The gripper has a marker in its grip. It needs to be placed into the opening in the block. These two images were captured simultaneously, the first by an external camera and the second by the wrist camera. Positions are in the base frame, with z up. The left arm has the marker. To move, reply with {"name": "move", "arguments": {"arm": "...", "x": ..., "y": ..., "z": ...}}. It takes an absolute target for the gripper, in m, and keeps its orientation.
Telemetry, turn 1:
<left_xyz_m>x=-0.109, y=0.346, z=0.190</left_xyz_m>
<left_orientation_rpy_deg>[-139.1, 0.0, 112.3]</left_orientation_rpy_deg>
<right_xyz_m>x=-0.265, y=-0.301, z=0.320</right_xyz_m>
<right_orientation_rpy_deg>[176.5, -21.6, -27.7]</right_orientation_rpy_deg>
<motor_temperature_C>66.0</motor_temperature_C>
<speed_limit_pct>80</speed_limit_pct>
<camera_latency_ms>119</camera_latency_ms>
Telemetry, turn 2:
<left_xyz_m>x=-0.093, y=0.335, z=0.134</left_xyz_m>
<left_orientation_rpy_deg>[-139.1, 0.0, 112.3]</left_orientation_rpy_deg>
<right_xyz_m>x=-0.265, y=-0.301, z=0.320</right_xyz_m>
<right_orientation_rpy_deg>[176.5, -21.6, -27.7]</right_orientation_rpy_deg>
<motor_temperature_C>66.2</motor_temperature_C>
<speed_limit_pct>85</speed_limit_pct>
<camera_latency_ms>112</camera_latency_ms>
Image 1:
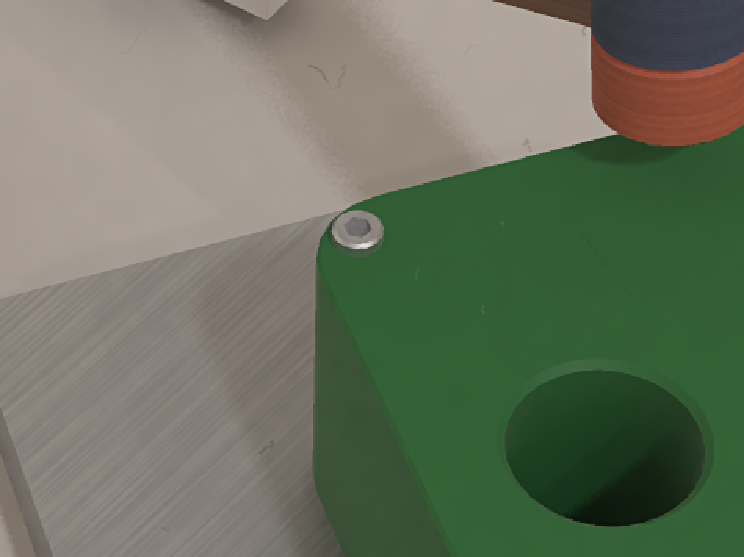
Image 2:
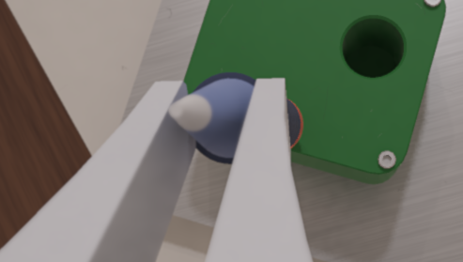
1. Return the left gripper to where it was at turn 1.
{"name": "move", "arguments": {"arm": "left", "x": -0.109, "y": 0.346, "z": 0.190}}
